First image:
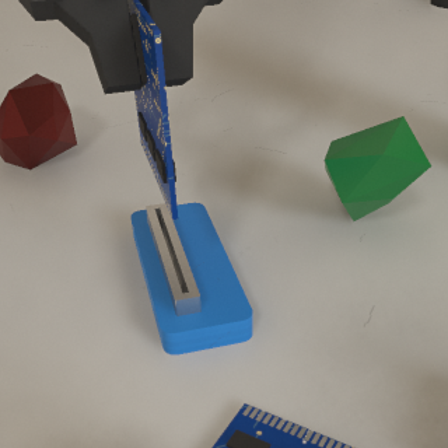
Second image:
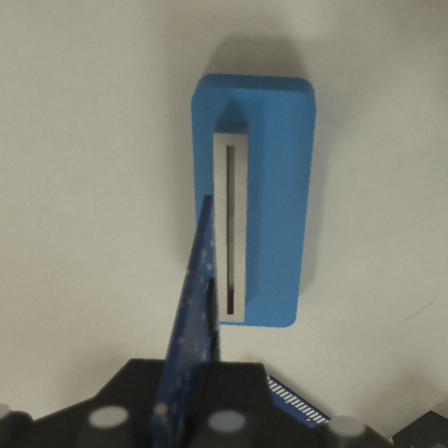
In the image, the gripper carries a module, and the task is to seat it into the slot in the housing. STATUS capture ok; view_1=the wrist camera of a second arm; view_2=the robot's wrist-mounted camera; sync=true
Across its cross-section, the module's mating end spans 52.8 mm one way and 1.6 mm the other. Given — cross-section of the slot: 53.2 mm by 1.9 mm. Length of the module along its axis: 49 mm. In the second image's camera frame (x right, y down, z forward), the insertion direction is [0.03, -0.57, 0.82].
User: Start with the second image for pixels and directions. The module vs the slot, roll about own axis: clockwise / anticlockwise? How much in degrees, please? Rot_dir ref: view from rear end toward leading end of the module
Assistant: anticlockwise, 1°
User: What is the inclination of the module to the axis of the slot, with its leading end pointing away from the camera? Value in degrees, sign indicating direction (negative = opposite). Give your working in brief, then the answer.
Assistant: If it were straight, the module would be seen about 44° from end-on
It's seen about 44° from end-on
Its rear end leans 44 - 44 = 0°
Answer: 0
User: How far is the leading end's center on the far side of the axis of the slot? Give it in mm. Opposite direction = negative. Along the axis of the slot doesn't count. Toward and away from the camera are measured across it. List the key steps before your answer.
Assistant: The second image: leading end at (214, 297), slot at (230, 239)
The first image: leading end at (157, 178), slot at (170, 246)
Let g be the gap along the axis, d the offset away from the second image's camera, and s the offset to the right in the second image
s ≈ -1.5 mm
In the second image it looks 12.9 mm out along the axis: 0.61 g + 0.79 d + 0.01 s = 12.9
In the first image it looks 21.2 mm out along the axis: 0.84 g - 0.54 d = 21.2
Solving: g = 23.9 mm, d = -2.1 mm
Answer: -2.1
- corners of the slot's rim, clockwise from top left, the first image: (154, 209), (160, 208), (188, 291), (182, 292)
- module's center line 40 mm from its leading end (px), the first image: (142, 40)
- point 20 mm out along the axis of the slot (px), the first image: (164, 192)
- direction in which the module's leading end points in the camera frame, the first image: [0.02, 0.75, 0.66]
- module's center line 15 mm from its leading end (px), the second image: (205, 351)
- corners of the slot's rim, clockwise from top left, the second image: (226, 146), (234, 147), (233, 313), (226, 313)
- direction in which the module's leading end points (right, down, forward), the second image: [0.03, -0.57, 0.82]
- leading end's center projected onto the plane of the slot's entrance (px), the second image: (225, 232)
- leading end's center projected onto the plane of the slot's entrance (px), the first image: (165, 243)
